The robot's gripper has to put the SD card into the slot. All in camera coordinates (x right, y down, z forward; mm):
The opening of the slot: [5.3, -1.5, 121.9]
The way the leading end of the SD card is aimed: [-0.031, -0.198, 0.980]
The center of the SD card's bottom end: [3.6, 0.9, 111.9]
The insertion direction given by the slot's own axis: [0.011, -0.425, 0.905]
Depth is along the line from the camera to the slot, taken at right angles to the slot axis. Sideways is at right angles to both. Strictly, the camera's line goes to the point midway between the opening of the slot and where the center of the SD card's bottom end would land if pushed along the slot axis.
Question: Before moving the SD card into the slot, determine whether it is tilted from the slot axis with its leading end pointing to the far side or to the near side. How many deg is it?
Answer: Far side, 14 degrees
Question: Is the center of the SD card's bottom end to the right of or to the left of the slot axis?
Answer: Left
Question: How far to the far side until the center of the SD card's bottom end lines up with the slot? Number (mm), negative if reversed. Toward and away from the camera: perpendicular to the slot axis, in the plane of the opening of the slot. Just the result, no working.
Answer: 2
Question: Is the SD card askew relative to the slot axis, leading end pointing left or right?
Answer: Left
